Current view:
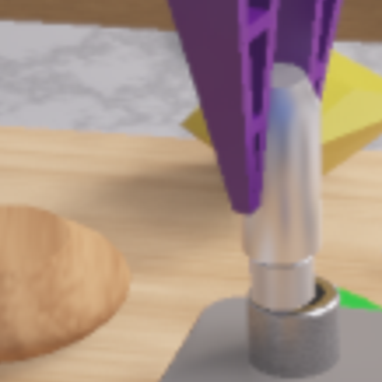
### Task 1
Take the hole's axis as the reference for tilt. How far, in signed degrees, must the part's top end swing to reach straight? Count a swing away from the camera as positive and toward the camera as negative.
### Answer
+4°
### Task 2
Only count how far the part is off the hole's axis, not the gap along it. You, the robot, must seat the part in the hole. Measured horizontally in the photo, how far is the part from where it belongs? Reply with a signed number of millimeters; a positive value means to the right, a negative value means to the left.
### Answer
-2.2 mm
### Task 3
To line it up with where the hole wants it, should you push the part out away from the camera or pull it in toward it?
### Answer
Push out
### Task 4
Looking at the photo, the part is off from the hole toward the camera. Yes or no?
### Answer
Yes
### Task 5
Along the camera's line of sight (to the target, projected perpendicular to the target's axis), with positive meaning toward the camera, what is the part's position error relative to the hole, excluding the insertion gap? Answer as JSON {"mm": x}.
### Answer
{"mm": 4.6}
